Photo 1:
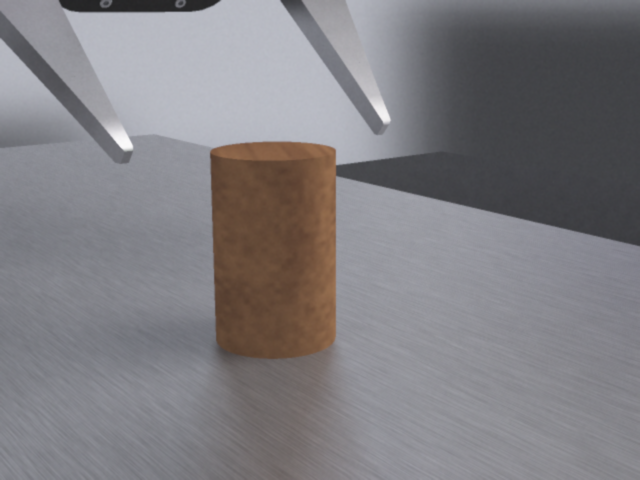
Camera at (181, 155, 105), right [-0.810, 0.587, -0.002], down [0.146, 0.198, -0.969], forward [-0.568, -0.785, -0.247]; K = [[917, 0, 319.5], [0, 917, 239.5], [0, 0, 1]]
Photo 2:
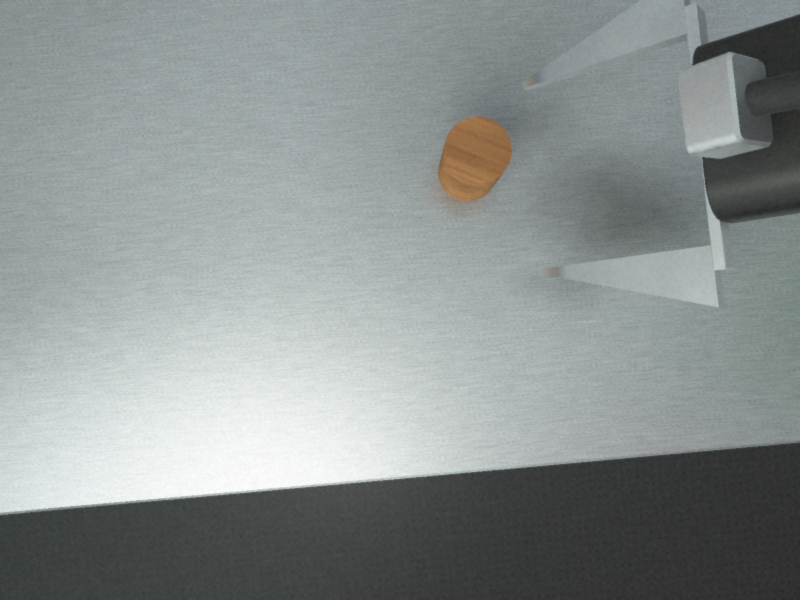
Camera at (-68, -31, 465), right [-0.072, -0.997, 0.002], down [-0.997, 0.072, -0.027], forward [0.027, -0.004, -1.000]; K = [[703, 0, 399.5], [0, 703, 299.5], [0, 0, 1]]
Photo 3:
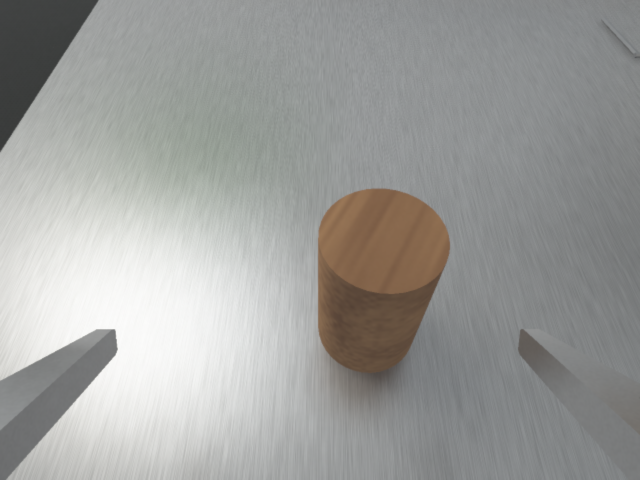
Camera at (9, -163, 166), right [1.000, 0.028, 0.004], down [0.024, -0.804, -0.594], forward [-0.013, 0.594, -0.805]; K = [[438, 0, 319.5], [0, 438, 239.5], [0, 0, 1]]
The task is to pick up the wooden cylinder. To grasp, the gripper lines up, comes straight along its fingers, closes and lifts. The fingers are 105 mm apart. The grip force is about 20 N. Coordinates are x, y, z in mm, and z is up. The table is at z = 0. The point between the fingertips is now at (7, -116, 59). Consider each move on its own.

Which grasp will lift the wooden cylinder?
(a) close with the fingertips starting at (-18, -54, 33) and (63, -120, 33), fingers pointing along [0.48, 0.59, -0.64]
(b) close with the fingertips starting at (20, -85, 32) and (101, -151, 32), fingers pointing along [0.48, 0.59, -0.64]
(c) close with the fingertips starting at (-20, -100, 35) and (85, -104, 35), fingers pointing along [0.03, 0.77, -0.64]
(a)

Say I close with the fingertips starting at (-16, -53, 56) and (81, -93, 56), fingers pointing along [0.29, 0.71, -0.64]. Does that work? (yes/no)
yes

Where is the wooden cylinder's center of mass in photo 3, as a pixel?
(373, 288)

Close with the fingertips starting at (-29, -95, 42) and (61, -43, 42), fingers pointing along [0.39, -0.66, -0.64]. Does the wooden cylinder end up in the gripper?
No

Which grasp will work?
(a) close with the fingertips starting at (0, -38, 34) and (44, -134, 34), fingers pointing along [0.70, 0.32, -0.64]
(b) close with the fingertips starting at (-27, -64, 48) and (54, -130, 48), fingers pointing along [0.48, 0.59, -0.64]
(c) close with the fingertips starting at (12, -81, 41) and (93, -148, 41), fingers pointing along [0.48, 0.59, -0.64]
(a)

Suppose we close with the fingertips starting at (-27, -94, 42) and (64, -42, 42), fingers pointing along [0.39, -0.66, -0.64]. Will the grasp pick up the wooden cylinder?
No.
